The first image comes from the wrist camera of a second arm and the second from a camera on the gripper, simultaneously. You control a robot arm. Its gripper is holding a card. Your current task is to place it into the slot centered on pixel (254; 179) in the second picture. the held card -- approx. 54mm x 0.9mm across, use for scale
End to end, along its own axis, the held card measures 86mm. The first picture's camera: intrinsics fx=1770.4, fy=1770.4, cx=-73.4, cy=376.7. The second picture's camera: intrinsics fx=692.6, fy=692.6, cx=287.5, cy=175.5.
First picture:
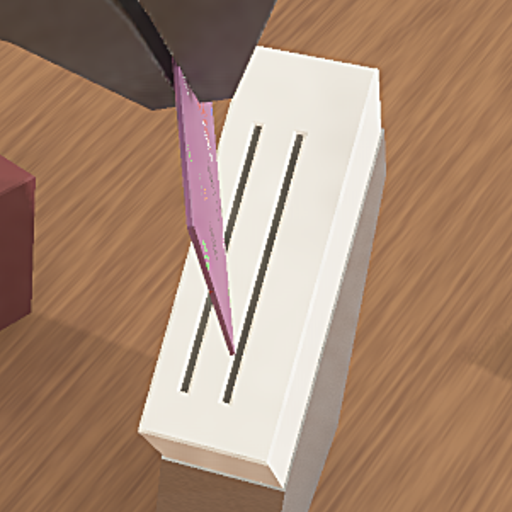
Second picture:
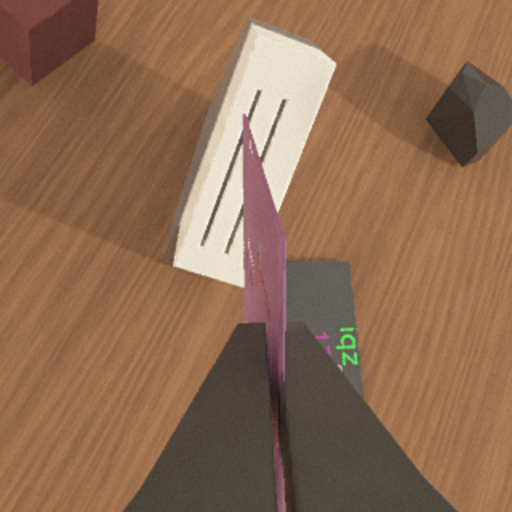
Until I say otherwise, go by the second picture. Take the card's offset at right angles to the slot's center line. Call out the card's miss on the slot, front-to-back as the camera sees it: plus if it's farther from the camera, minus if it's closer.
-2.9 mm
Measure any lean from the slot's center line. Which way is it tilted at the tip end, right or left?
left
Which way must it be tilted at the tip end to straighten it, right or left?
right
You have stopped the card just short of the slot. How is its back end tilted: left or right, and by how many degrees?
Right, 1.9°
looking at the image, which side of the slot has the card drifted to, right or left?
left
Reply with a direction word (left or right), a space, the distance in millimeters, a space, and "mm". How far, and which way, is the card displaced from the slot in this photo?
left 3.9 mm
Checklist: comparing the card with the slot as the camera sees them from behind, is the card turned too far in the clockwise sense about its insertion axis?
No
